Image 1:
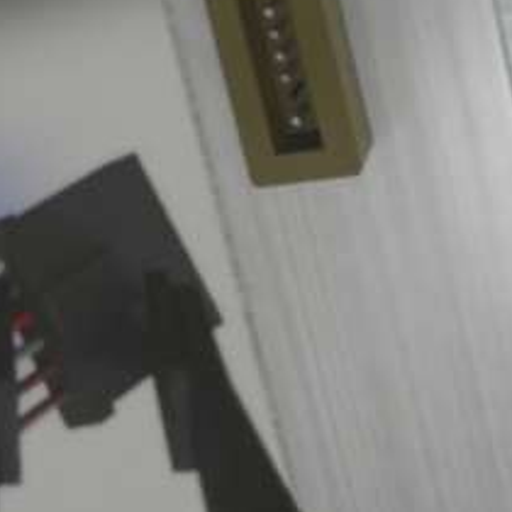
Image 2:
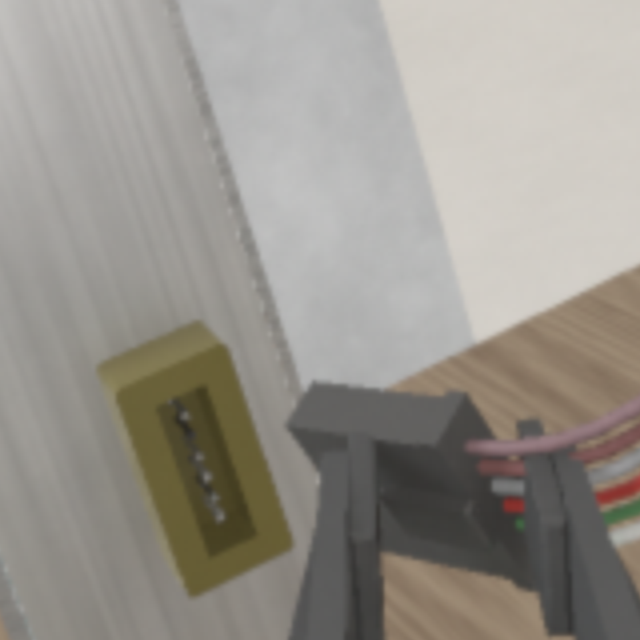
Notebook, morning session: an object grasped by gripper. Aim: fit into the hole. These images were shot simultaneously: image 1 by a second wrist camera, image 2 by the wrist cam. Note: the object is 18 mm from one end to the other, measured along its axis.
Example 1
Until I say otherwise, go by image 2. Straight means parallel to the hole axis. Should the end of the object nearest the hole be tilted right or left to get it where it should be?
right
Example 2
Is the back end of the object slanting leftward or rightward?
It slants rightward.
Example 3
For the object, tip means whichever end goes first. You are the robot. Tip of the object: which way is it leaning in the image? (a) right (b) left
b
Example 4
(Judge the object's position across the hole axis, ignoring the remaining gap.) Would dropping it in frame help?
Yes
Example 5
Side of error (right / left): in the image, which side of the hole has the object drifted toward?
Right
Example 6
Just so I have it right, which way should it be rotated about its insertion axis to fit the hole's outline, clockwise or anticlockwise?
Clockwise
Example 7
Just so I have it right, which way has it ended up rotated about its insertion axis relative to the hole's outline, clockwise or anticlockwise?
Anticlockwise
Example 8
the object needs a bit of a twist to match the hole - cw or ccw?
cw
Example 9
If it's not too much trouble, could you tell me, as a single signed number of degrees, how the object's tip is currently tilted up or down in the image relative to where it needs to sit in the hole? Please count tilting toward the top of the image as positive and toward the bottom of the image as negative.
-9°
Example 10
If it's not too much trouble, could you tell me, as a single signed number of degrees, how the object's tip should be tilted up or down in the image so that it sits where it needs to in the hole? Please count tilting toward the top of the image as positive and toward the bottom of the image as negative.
+9°
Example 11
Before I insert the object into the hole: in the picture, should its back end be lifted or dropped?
Dropped
